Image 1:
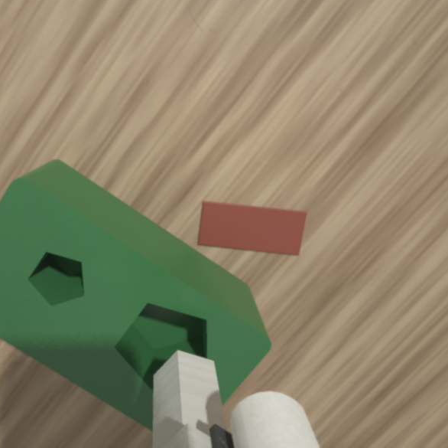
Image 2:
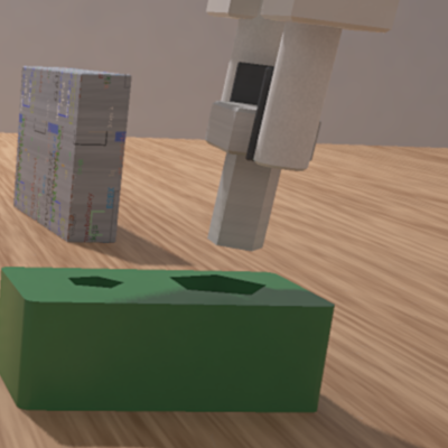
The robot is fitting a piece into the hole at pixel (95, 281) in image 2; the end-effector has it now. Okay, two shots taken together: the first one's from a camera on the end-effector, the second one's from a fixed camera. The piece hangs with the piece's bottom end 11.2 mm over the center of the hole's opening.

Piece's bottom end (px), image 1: (186, 376)
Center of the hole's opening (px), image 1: (58, 279)
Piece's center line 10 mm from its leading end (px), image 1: (189, 409)
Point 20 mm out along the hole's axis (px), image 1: (32, 320)
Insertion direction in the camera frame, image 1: [0.04, -0.20, 0.98]
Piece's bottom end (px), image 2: (234, 244)
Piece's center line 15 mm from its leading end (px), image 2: (246, 193)
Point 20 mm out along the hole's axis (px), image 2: (101, 213)
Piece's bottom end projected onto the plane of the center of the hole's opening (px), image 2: (229, 282)
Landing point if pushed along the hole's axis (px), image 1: (185, 347)
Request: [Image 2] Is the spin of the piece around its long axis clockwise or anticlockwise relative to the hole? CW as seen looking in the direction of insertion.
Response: Clockwise
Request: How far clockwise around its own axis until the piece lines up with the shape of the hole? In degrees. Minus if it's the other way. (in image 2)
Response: -4
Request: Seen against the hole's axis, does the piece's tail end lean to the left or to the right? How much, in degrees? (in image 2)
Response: 5 degrees right
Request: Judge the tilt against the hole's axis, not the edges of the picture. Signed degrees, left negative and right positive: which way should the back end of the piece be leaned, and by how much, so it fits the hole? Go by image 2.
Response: -5°
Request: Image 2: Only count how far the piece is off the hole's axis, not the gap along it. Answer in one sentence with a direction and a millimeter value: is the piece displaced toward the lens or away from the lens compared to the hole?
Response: It is displaced 16.1 mm away from the lens.
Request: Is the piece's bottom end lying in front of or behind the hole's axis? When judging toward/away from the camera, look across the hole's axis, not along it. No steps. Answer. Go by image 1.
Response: Behind
